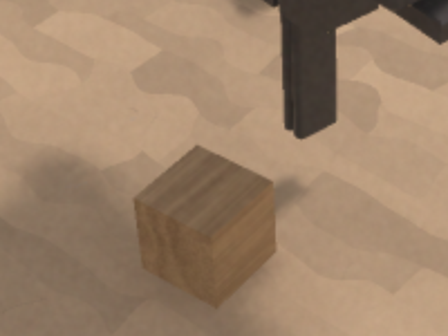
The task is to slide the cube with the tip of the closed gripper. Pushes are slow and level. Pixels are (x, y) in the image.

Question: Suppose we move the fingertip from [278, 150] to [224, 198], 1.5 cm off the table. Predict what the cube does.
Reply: It slides along with almost no turn.
